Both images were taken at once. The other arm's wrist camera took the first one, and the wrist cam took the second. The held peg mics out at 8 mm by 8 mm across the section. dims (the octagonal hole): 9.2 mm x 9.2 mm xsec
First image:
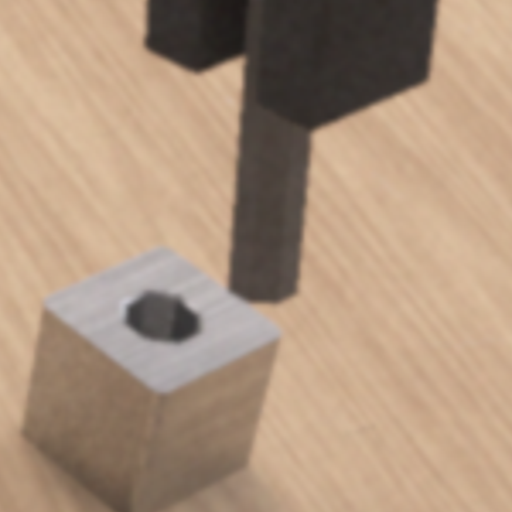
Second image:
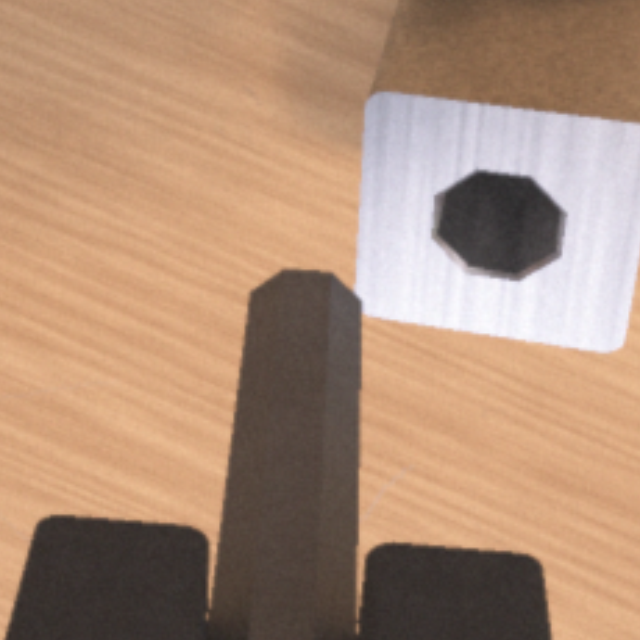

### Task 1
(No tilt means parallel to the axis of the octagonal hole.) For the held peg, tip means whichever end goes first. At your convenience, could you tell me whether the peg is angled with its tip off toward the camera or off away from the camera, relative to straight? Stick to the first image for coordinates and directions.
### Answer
Toward

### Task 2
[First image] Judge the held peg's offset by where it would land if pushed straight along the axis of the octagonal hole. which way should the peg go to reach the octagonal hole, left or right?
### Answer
left

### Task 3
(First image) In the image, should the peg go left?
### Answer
Yes

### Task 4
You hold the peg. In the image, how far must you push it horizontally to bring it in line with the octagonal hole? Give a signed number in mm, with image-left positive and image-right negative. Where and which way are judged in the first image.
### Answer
+10.6 mm

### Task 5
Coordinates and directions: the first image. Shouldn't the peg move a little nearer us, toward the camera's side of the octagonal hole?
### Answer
No

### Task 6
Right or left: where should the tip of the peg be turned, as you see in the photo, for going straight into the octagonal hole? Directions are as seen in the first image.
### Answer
left

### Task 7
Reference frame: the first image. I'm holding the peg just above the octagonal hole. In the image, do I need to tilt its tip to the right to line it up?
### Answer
No

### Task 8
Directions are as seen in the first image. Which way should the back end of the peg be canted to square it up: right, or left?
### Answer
It should be canted right.
